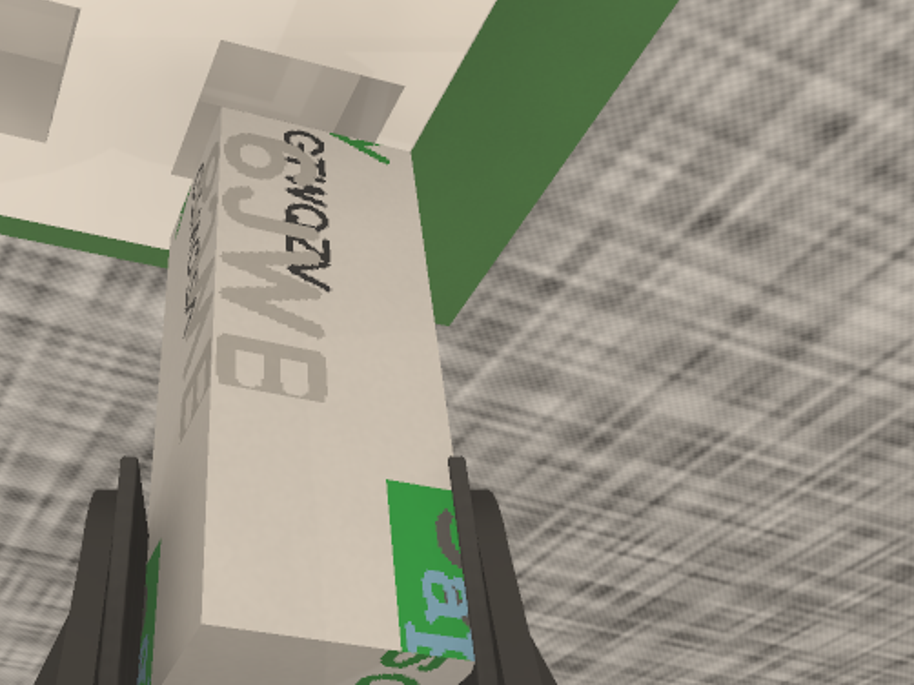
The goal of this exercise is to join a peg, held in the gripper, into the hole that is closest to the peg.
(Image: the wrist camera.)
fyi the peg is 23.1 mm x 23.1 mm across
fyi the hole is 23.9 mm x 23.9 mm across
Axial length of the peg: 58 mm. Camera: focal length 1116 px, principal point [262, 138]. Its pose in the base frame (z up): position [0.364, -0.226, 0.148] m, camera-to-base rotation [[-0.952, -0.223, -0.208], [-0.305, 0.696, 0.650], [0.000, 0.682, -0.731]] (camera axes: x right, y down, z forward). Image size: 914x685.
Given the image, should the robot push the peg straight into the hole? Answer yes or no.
Yes. It's lined up and straight, so push it straight in.

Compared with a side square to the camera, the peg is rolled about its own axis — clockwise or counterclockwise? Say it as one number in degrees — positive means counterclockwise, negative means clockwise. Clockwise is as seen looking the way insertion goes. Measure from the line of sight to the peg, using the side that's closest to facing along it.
-19

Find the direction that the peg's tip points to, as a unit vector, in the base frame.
[0.00, 0.00, -1.00]

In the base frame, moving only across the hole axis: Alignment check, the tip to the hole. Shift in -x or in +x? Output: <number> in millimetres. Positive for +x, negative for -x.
0.1

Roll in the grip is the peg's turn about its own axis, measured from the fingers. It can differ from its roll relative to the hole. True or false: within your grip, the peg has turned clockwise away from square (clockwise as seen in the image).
True

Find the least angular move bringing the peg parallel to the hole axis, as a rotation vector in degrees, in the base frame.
[0, 0, 0]

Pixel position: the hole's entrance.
[283, 131]

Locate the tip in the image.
[286, 196]

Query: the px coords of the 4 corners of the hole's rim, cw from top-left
[220, 39], [405, 86], [338, 211], [170, 174]

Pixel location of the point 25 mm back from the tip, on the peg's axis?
[289, 366]

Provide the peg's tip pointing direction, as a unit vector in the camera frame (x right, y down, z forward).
[0.00, -0.68, 0.73]

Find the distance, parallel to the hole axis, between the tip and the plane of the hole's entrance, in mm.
11.5 mm

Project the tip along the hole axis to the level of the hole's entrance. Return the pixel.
[284, 132]
